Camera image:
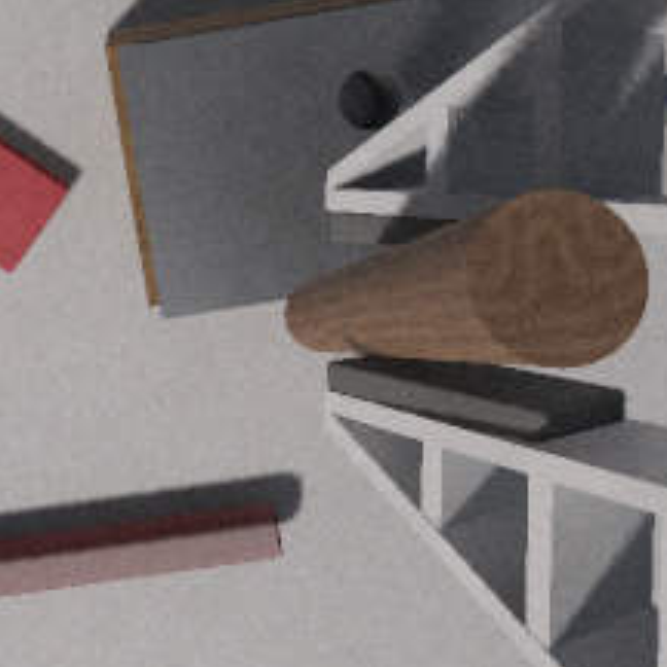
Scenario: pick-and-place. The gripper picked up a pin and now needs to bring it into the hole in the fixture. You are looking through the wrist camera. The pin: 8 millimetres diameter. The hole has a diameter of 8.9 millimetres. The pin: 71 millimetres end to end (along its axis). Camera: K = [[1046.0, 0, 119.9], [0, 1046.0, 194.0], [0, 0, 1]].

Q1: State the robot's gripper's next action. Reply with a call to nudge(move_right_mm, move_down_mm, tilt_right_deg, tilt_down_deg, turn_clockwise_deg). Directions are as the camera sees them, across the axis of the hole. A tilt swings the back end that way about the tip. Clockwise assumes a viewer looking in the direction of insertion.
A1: nudge(12.4, -24.9, 1, 12, 0)
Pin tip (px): (320, 315)
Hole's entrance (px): (369, 99)
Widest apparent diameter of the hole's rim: 63 px
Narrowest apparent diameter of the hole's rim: 61 px
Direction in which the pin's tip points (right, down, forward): [0.04, 0.14, 0.99]
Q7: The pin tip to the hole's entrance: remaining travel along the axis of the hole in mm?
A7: Can't tell exactly from nearly end-on: probably 27 to 44 mm. A look from the side would help.
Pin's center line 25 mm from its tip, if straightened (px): (366, 367)
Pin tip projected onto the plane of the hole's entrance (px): (281, 271)
